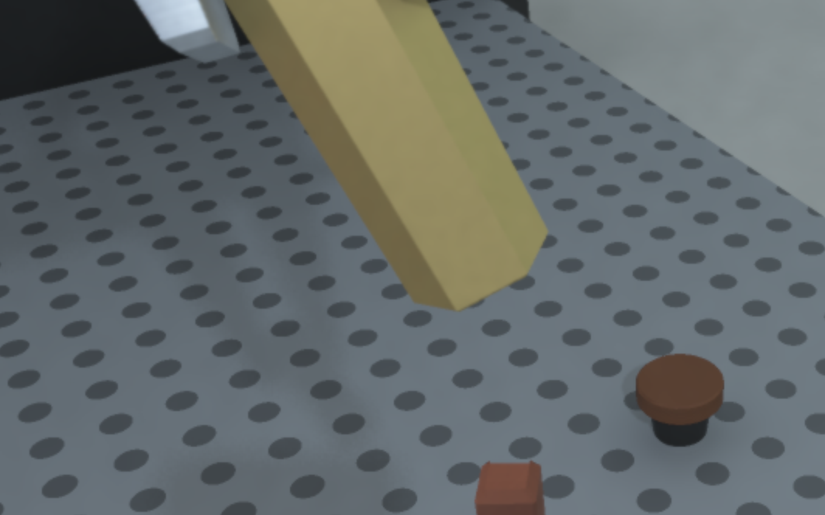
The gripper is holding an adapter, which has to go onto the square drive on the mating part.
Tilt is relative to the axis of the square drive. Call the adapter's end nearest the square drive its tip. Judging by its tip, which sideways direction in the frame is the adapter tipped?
Right
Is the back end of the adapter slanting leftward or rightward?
It slants leftward.
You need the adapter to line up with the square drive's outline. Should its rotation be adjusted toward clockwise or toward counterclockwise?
It should be adjusted toward counterclockwise.
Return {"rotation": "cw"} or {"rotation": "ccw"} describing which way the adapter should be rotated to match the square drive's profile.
{"rotation": "ccw"}
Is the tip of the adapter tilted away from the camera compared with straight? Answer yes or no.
no
